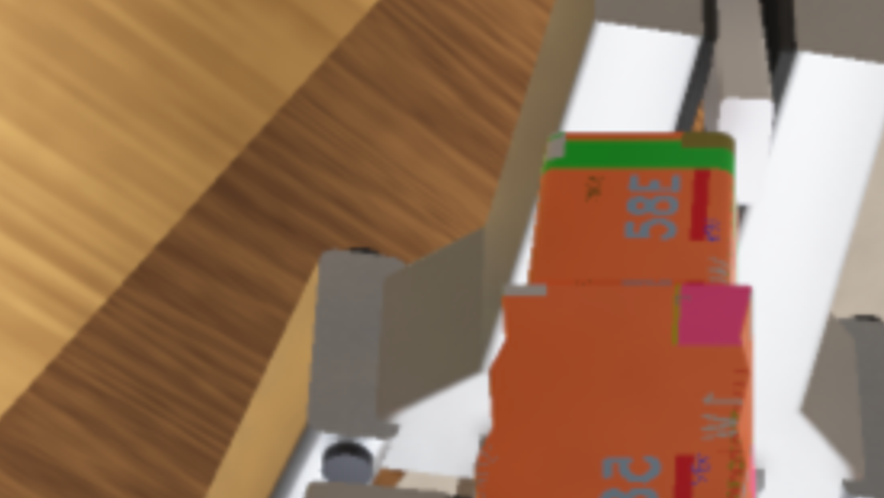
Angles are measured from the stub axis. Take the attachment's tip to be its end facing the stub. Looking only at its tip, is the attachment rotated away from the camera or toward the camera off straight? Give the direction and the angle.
Toward the camera, 2°
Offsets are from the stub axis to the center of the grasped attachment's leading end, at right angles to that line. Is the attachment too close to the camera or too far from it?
Too far
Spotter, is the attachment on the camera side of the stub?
No
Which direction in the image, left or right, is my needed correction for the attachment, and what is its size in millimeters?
Right, 7.6 mm
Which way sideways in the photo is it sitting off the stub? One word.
left
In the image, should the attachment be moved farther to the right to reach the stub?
Yes
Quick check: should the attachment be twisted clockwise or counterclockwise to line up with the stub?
clockwise
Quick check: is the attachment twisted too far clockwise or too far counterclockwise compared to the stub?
counterclockwise
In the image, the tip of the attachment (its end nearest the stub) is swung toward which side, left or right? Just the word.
right
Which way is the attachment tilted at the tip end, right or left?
Right
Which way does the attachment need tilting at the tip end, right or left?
Left
